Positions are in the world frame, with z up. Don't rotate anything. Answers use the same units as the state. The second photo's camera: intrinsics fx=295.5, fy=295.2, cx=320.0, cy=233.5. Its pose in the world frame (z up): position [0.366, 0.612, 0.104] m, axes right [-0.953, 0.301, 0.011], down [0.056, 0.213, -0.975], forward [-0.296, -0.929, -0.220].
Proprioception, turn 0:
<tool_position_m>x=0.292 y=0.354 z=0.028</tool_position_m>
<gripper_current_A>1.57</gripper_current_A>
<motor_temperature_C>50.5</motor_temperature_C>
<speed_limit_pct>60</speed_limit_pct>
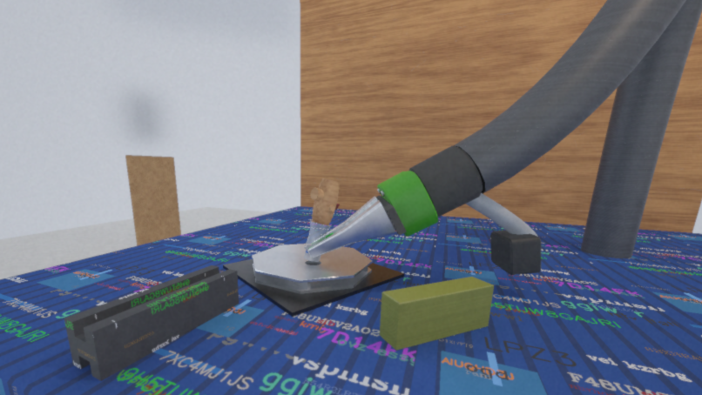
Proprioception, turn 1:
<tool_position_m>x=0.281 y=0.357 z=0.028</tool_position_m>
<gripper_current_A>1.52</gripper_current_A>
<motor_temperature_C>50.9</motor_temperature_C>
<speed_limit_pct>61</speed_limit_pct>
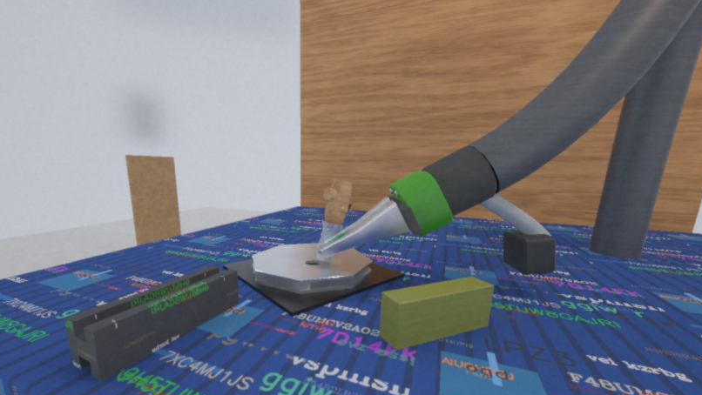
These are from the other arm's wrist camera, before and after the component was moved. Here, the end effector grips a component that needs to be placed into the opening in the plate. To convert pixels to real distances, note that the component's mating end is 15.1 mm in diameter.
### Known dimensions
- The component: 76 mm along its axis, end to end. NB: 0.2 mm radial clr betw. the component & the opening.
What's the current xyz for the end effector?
x=0.281 y=0.357 z=0.028
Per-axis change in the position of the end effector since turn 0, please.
x=-0.011 y=0.003 z=0.000
